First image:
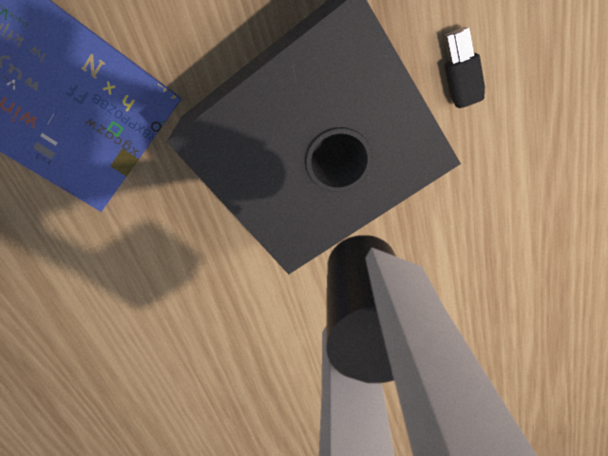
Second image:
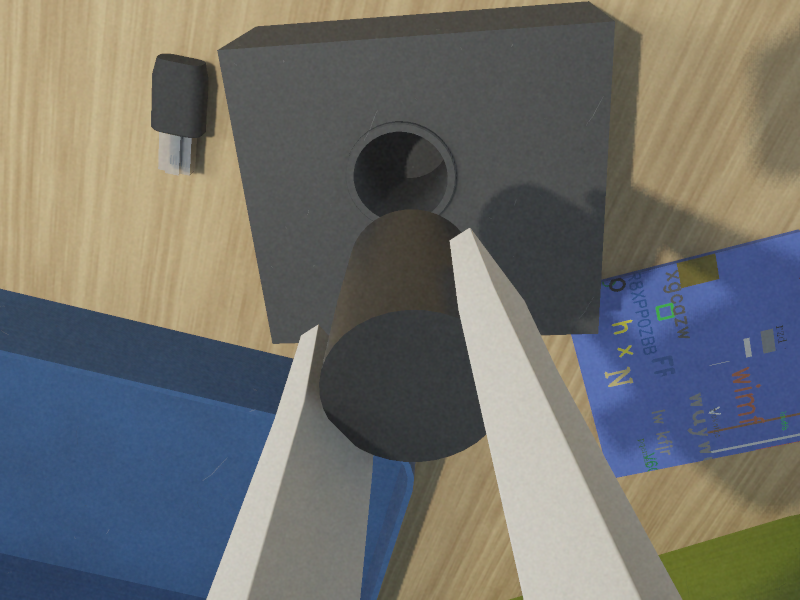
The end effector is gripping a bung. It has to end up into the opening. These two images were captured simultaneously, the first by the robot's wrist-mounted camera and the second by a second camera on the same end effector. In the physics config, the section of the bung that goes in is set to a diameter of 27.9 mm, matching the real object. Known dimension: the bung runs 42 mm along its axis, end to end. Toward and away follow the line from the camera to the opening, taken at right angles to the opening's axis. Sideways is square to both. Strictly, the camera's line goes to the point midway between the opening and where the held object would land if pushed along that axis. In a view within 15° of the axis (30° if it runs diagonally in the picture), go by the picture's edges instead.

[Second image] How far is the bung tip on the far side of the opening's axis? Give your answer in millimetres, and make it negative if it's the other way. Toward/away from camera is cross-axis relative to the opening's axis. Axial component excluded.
-9
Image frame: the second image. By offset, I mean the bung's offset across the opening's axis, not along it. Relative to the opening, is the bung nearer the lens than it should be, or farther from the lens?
Nearer
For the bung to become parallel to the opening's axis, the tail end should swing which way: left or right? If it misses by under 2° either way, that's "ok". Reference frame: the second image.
Left
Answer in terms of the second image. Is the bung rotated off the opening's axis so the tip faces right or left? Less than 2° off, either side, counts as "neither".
Left
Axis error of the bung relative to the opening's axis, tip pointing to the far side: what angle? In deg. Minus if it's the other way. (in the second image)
-1
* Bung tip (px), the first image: (361, 264)
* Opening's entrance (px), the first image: (339, 161)
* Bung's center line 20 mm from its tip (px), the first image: (368, 298)
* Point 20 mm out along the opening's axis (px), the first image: (345, 176)
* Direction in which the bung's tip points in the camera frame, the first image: [0.00, -0.49, 0.87]
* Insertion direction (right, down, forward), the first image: [-0.07, -0.48, 0.87]
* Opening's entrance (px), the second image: (400, 178)
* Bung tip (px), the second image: (411, 265)
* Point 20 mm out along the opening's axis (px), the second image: (395, 201)
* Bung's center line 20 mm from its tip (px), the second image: (412, 316)
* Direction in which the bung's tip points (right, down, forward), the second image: [0.00, -0.50, 0.86]
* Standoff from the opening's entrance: 77 mm
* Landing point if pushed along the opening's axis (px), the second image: (426, 153)
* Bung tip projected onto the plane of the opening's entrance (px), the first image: (333, 181)
